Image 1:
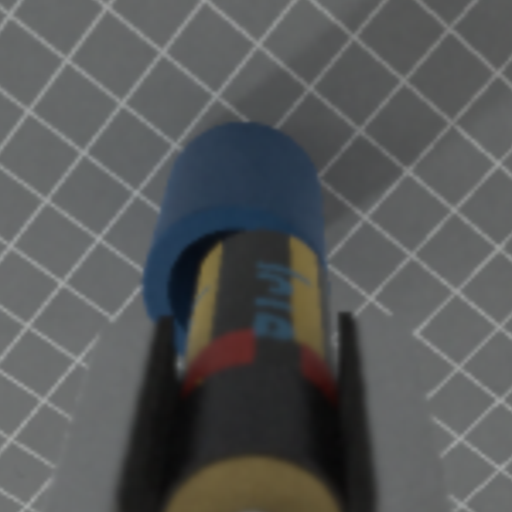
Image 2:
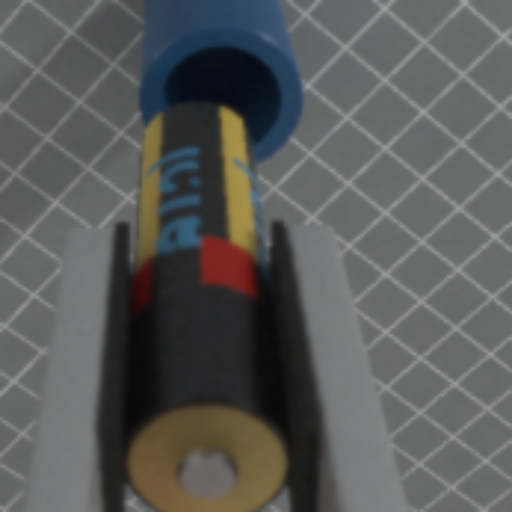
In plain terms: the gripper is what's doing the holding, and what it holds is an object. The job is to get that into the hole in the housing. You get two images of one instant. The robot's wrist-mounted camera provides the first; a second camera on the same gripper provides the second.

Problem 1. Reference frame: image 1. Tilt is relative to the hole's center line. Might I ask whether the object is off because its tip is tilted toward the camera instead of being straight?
No
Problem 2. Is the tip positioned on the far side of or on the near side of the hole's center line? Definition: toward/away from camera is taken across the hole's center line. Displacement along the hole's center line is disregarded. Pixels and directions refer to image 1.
near side
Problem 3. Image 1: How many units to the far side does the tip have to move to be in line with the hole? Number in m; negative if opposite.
+0.0036
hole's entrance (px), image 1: [235, 292]
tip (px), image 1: [262, 290]
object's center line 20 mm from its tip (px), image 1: [259, 365]
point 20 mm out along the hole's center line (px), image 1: [228, 371]
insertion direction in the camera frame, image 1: [-0.03, -0.48, 0.88]
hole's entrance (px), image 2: [221, 101]
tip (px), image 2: [196, 150]
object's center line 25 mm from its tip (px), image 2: [200, 274]
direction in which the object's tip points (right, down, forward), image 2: [0.03, -0.42, 0.91]
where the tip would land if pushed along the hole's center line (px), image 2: [195, 124]
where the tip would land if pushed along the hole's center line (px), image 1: [263, 265]
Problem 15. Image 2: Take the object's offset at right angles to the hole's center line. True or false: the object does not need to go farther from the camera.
True
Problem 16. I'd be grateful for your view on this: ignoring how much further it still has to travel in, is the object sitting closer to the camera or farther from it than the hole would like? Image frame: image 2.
farther
